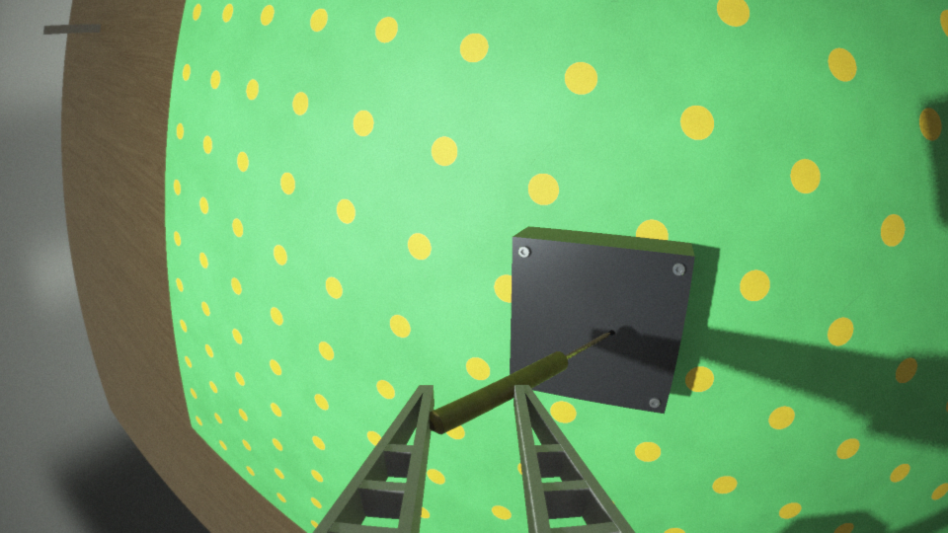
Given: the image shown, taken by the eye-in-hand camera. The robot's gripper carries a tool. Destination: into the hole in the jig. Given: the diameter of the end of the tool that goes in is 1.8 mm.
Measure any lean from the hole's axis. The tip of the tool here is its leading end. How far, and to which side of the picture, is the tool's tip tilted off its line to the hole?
25.2° to the right
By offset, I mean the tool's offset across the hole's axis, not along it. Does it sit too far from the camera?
No.
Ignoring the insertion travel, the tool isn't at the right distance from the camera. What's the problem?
It's too close to the camera.
